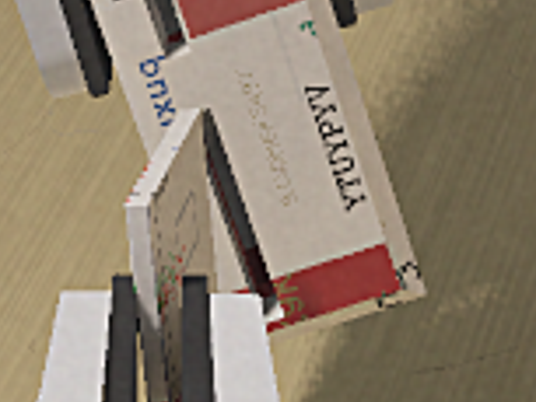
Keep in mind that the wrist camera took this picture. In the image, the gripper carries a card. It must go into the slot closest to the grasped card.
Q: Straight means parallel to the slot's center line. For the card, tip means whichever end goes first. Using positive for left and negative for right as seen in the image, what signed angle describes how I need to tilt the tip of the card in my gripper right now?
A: 8°
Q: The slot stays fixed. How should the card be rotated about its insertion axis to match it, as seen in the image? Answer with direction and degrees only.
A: counterclockwise 14 degrees
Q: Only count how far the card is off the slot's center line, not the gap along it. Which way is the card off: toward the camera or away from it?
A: Toward the camera, 2.1 mm.
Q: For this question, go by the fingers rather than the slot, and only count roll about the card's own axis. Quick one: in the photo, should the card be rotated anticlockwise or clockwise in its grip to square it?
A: It should be rotated clockwise in its grip.
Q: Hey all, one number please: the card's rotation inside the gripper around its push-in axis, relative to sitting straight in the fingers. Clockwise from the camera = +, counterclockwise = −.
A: -7°
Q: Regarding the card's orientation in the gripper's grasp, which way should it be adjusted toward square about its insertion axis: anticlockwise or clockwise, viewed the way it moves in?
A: Clockwise
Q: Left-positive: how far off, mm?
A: 3.6 mm
